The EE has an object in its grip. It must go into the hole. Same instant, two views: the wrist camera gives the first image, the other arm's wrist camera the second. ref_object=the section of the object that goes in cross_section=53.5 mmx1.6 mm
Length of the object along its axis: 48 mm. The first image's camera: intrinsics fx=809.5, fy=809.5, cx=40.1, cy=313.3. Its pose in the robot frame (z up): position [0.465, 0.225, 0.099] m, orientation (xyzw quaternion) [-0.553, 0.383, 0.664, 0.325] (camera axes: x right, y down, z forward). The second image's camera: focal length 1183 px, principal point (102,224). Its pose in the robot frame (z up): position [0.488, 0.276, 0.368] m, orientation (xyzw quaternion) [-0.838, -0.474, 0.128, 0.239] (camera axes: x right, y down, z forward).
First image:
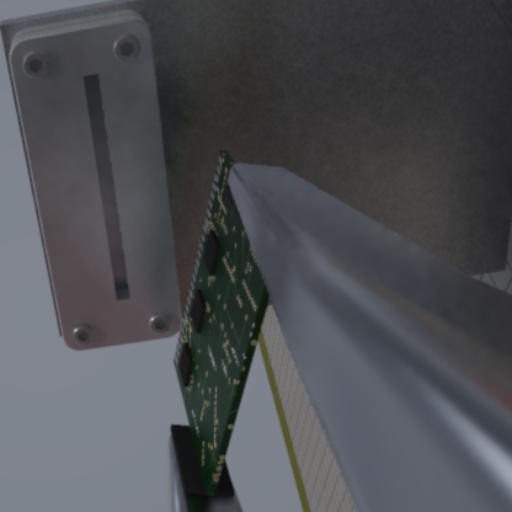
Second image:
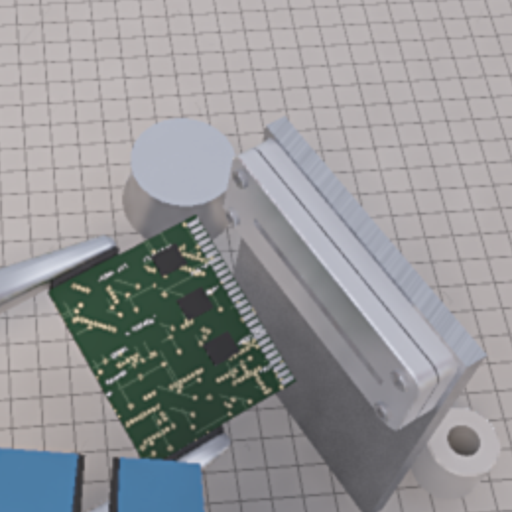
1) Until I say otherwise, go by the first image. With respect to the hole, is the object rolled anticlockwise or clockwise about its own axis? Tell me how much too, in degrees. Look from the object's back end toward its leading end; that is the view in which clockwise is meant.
16 degrees clockwise
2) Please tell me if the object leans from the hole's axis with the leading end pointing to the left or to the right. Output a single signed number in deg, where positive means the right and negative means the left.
0
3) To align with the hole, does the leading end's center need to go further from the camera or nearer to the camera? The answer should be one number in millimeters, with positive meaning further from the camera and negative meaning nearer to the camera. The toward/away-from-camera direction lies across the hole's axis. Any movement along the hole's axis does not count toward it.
-18.9
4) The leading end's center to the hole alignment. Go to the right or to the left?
left
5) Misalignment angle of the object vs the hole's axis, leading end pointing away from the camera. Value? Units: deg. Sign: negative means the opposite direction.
0
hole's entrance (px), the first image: (108,195)
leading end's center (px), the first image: (198,262)
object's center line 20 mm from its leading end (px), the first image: (214,305)
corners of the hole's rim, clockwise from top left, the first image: (83,76), (98,73), (130,298), (116,300)
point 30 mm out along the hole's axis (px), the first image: (118,251)
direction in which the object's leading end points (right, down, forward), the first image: [0.01, -0.49, 0.87]
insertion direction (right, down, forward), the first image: [0.01, -0.49, 0.87]
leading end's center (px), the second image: (245,296)
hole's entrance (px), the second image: (315,298)
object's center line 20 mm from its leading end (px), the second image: (184,330)
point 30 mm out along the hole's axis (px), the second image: (219,353)
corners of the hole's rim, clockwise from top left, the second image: (254,217), (383,380), (380,386), (253,224)
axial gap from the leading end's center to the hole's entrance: 8.1 mm
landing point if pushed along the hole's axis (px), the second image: (269,283)
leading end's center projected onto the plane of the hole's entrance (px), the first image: (192,247)
